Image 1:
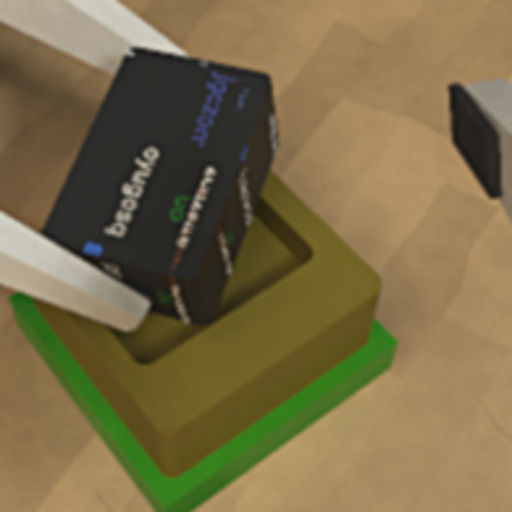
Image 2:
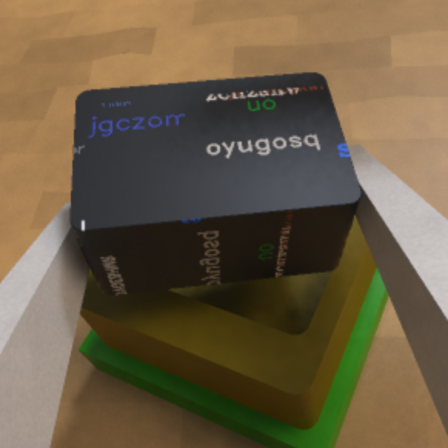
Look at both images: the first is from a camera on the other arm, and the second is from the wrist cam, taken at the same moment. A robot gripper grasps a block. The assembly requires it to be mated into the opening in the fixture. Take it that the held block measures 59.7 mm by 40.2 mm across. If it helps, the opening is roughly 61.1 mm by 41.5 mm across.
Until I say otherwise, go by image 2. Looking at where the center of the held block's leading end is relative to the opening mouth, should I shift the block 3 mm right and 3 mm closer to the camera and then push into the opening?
No. That move goes the wrong way. Tilt the block's top 9° left and 5° farther from the camera, pivoting on its lower end. Roll it 33° clockwise, as seen from its top. Shift the block 3 mm right and 3 mm farther from the camera. Then guide it straight in.
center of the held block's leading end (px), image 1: (177, 211)
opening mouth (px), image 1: (188, 260)
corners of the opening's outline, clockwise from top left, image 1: (58, 266), (229, 164), (319, 254), (142, 370)
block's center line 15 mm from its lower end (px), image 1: (168, 182)
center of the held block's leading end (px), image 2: (213, 216)
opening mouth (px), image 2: (232, 242)
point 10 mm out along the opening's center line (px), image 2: (226, 222)
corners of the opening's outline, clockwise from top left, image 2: (178, 168), (356, 215), (303, 339), (111, 268)
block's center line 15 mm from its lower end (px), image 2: (212, 181)
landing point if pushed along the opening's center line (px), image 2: (226, 254)
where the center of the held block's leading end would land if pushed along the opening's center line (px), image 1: (179, 250)
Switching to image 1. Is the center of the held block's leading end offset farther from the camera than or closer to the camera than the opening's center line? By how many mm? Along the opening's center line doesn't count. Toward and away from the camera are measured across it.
4 mm farther
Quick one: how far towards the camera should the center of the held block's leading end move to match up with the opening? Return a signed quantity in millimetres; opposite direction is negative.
4
